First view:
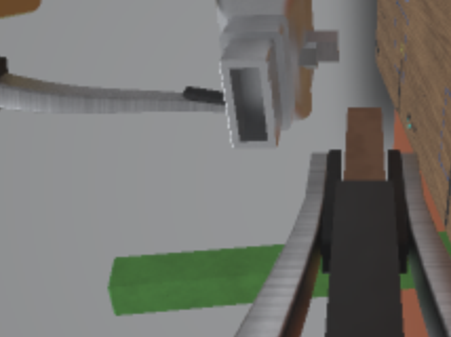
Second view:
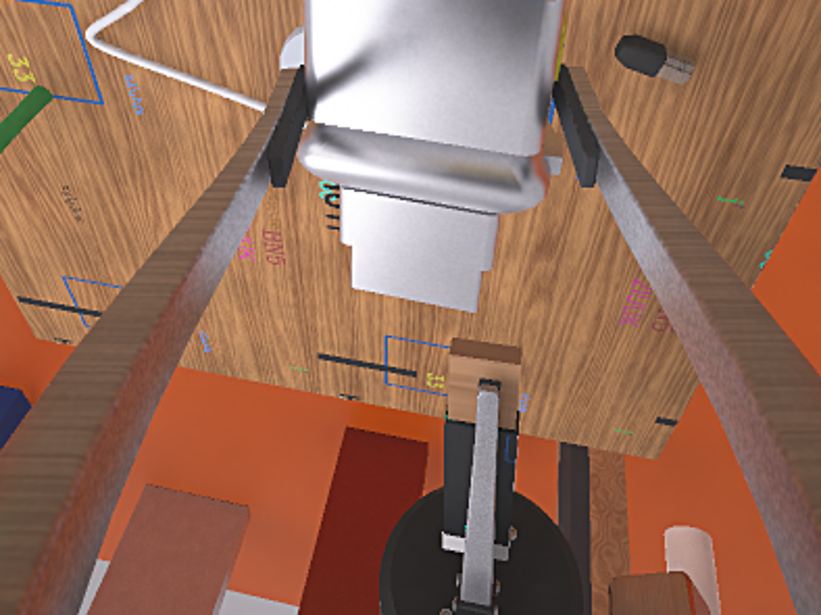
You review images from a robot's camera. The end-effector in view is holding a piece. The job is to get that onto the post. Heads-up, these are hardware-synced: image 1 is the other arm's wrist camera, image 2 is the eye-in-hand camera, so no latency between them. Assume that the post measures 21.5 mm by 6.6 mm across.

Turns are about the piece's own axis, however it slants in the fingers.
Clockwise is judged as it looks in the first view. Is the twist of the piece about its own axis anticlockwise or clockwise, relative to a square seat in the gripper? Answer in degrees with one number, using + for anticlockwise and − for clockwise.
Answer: +12

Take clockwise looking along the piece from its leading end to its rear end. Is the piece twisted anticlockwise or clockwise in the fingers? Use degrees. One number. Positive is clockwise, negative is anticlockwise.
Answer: -12

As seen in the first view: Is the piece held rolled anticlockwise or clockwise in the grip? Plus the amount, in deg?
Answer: anticlockwise, 12 degrees

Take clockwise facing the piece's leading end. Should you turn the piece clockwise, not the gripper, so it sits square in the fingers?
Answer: yes
